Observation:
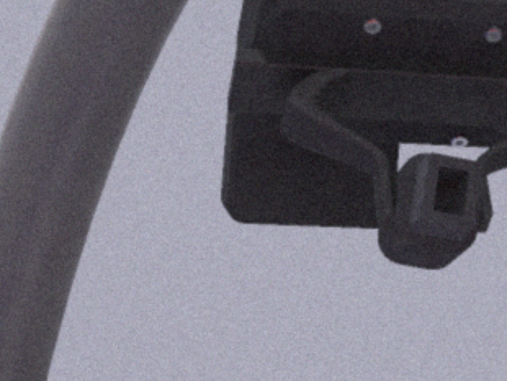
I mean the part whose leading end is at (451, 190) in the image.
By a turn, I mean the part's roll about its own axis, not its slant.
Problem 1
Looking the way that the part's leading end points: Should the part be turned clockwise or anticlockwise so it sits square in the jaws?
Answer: clockwise
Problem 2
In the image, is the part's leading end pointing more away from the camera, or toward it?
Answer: toward
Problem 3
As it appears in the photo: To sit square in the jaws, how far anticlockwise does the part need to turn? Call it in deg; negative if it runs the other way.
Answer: 8
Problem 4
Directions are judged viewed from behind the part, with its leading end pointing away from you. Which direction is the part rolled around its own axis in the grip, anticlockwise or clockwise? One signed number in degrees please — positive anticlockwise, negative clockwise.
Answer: 8
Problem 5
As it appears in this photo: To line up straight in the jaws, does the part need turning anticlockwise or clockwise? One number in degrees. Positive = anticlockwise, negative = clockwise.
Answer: 8
